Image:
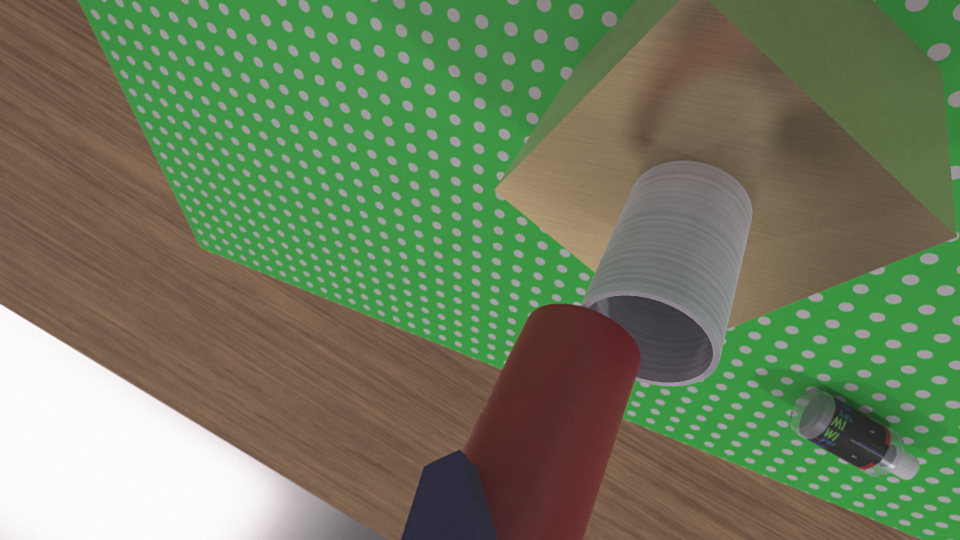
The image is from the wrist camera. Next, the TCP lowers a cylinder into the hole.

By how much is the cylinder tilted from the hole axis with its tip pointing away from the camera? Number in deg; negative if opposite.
0

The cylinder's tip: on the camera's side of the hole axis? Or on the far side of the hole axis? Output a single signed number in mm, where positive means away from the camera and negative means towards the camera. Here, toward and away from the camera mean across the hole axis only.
9.8

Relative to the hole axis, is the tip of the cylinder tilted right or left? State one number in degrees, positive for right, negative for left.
0

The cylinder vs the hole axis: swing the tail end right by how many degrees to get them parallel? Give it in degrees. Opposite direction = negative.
0

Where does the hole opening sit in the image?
(644, 341)

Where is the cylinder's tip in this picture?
(581, 344)

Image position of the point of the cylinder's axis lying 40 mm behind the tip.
(518, 498)

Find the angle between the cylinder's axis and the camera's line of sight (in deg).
55°

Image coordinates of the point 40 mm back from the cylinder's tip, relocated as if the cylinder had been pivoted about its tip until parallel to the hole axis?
(517, 497)

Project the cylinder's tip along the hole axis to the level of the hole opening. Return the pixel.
(581, 343)
